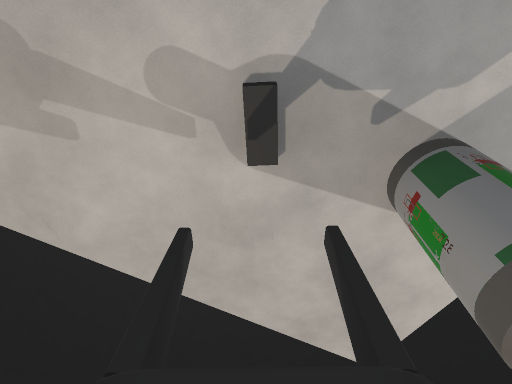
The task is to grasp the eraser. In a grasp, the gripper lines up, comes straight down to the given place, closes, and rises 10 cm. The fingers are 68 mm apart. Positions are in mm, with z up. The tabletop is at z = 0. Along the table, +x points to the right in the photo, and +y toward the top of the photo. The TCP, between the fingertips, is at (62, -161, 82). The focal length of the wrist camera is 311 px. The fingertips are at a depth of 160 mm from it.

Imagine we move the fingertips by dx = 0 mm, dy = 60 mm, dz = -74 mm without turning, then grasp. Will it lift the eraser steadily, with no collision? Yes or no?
Yes

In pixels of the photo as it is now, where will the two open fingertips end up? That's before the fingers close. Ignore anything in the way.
(203, 86) and (312, 84)

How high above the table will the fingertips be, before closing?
7 mm

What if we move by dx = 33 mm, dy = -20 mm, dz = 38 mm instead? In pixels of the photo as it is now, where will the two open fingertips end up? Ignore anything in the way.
(257, 328) and (413, 326)

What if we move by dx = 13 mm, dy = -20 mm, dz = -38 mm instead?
(225, 225) and (330, 224)

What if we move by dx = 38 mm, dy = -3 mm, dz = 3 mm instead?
(265, 245) and (399, 243)

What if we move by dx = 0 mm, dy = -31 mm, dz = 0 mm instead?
(197, 280) and (318, 278)
